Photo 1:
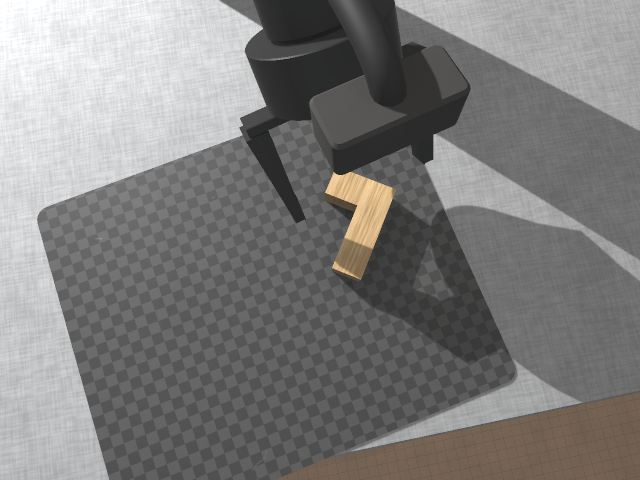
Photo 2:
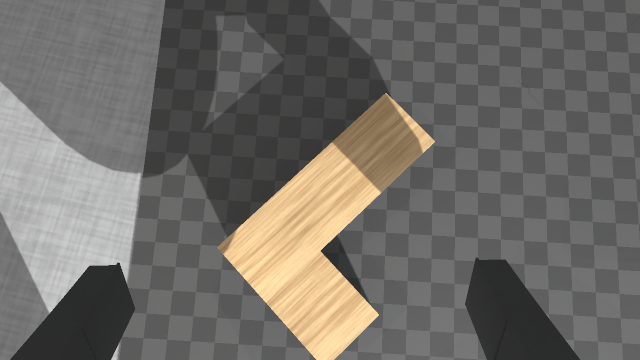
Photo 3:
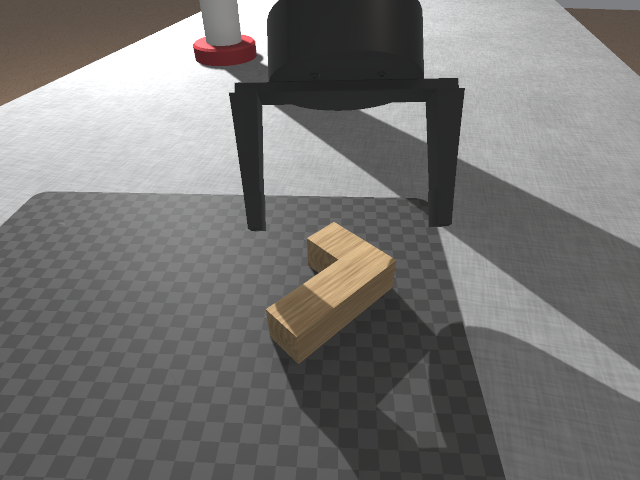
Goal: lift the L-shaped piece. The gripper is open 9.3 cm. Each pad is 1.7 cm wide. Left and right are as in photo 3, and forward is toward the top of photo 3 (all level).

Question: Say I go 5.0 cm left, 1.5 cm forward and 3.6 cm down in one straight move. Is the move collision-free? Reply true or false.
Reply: false
